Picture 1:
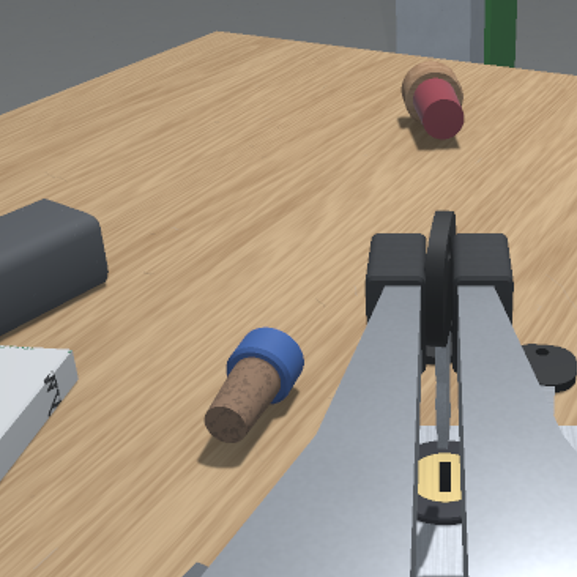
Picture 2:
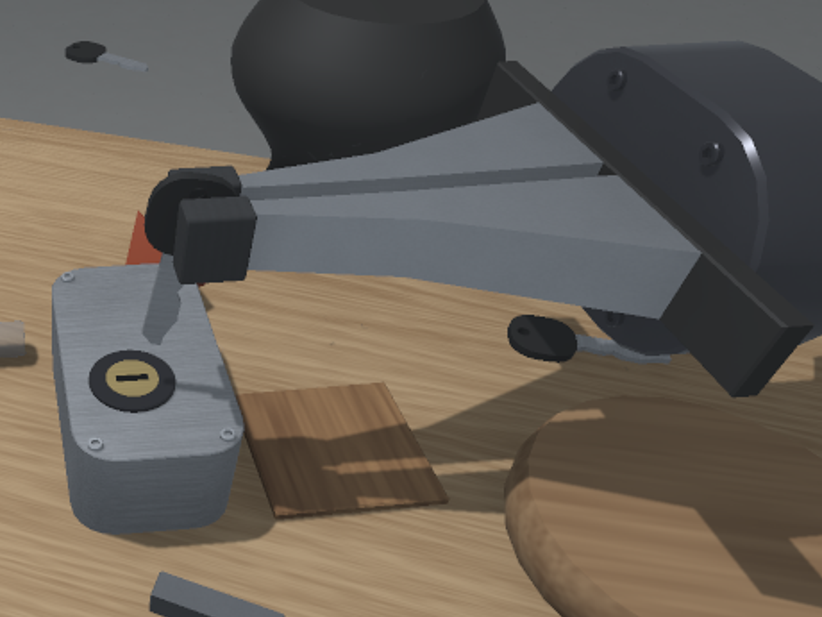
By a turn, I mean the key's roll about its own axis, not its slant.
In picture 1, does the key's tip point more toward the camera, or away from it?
Away
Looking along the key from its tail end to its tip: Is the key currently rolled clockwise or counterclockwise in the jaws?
Clockwise
